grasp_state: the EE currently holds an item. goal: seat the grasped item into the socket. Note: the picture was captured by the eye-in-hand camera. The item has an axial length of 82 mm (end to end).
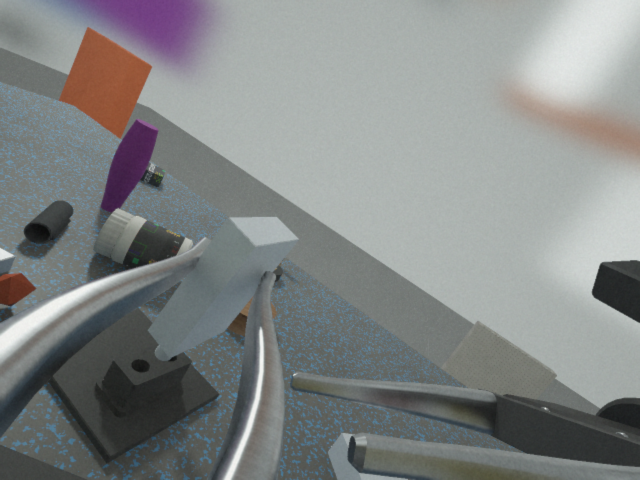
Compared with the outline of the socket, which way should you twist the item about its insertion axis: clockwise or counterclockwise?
Twist it clockwise.

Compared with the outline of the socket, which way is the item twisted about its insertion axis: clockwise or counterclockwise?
It's twisted counterclockwise.

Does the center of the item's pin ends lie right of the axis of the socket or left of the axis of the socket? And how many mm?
right, 5.9 mm

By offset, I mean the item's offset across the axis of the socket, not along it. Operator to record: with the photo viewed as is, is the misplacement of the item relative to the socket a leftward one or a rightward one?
Rightward

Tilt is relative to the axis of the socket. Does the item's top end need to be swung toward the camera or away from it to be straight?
The top end needs to be swung away from the camera.

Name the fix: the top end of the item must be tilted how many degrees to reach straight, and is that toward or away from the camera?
8 degrees away from the camera

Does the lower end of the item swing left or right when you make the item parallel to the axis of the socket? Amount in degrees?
right, 6 deg

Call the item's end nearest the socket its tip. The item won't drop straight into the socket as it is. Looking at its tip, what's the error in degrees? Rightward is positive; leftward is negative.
-6°

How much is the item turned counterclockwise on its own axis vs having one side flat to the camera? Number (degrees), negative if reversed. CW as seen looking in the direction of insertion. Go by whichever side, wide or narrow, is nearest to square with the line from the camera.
-22

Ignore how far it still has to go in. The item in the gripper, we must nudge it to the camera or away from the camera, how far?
To the camera, 2.8 mm.

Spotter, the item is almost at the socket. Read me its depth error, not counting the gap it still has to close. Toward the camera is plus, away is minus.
-2.8 mm

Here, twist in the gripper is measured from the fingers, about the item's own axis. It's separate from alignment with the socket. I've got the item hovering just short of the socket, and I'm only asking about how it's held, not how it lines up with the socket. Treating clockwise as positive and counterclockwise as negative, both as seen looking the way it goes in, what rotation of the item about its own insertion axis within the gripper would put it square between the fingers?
-25°

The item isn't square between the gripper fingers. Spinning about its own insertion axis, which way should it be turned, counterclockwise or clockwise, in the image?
counterclockwise

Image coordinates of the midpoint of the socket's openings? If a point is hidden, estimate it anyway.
(155, 360)

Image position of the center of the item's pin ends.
(176, 348)

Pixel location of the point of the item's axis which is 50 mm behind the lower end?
(228, 279)

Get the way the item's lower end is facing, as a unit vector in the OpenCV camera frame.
[-0.61, 0.73, 0.31]

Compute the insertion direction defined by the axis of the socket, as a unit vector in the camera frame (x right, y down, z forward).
[-0.51, 0.83, 0.21]

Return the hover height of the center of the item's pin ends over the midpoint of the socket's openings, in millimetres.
8.8 mm

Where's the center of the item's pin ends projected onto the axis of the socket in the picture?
(163, 346)

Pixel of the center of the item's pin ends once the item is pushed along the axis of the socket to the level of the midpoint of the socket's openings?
(168, 361)

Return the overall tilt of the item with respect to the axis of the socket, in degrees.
10 deg
